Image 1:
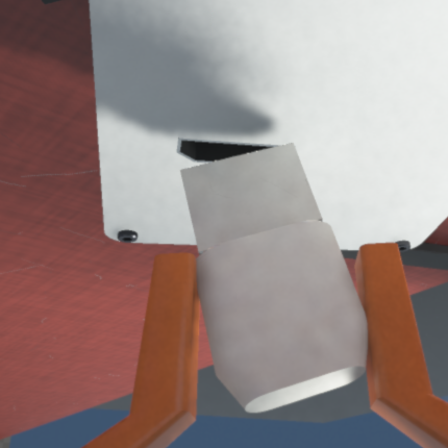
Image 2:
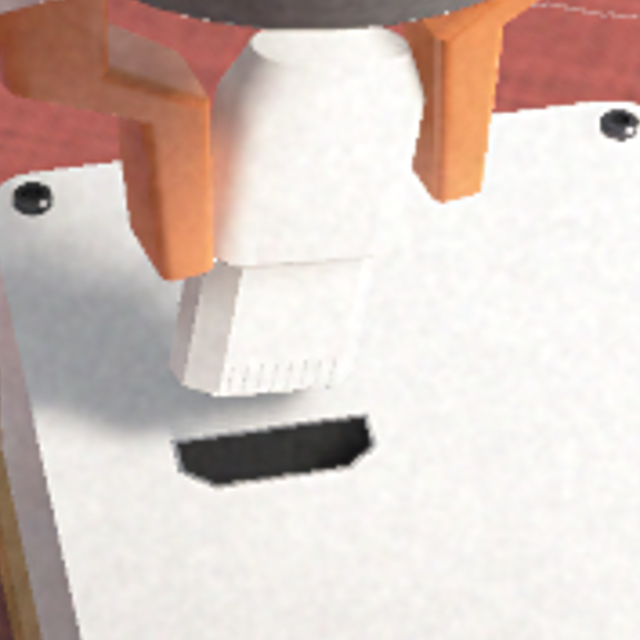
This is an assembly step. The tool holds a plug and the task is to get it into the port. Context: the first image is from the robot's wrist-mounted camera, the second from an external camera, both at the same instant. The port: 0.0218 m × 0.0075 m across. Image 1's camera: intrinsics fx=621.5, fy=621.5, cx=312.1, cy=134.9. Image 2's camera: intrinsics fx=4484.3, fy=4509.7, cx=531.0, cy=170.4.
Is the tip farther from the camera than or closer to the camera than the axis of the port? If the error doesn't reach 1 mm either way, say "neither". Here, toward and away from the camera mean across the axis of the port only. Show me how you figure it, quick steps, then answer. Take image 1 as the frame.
Image 1: tip at [238, 166], port at [235, 153]
Image 2: tip at [265, 375], port at [276, 452]
Let g be the gap along the axis, d the offset away from image 1's camera, and s the offset to the right in image 1
s ≈ 0.7 mm
In image 1 it looks 2.4 mm out along the axis: 0.86 g + 0.51 d = 2.4
In image 2 it looks 8.7 mm out along the axis: 0.72 g - 0.66 d + 0.23 s = 8.7
Solving: g = 6.4 mm, d = -6.0 mm
Answer: closer

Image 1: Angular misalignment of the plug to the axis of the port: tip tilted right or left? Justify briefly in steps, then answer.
Tip at [238, 166]
30 mm back along its center line: [282, 311]
If it were straight, that would be at [239, 327]
The difference has a component of 42.5 px right
At about 6.24 px/mm, that's 42.5 / 6.24 = 6.8 mm
Its tail end leans asin(6.8 / 30) = 13° that way, so its tip points left
Answer: left

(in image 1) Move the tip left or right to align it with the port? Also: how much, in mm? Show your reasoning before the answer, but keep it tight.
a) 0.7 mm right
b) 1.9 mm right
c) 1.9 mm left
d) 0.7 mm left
Tip at [238, 166], port at [235, 153]
Gap along the axis ≈ 6.4 mm
Pushed straight in, it lands at [238, 137]
Its miss has a component of 3.8 px right
Scale that way ≈ 5.1 px/mm
Offset = 3.8 / 5.1 = 0.7 mm
Answer: d

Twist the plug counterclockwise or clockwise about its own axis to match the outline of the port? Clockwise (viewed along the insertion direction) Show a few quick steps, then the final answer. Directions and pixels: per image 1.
Across its tip, its midline runs from [182, 180] to [293, 153]
Matched to the port, that would run from [182, 172] to [292, 160]
So it's rolled about 12° counterclockwise
Answer: clockwise

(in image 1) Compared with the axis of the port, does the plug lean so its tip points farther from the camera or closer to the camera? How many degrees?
farther, 8°

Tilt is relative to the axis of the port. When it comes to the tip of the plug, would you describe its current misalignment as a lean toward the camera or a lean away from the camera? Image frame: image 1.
Away
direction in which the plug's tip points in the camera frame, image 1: [-0.30, -0.74, 0.60]
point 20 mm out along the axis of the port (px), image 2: [276, 322]
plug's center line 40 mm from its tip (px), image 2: [326, 65]
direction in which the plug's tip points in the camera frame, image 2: [-0.19, 0.87, 0.46]
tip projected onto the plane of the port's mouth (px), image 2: [265, 416]

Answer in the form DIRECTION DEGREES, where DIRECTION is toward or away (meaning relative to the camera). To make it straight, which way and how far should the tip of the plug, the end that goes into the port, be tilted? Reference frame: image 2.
away 12
